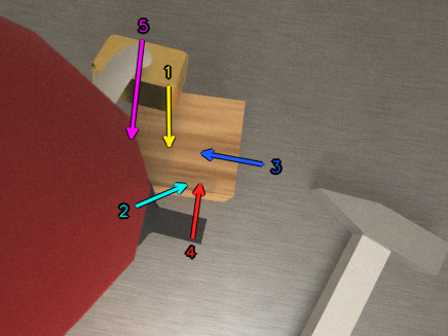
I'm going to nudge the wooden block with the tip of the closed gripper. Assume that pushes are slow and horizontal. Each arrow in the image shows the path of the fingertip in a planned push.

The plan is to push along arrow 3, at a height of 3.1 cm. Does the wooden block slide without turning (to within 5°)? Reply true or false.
true
